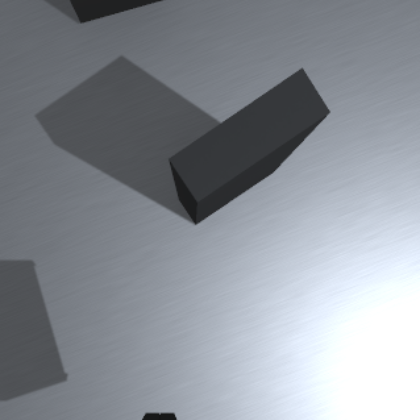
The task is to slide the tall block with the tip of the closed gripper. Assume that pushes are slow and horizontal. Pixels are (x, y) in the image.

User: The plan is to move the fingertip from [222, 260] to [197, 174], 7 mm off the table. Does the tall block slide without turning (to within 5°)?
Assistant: No
